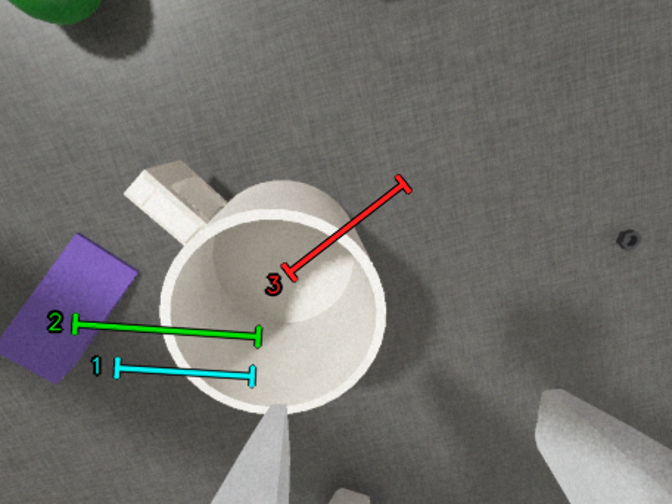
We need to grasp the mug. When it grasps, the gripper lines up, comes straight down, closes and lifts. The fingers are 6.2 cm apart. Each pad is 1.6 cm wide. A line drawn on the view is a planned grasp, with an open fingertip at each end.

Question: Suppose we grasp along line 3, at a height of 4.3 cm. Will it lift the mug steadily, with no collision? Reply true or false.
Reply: true
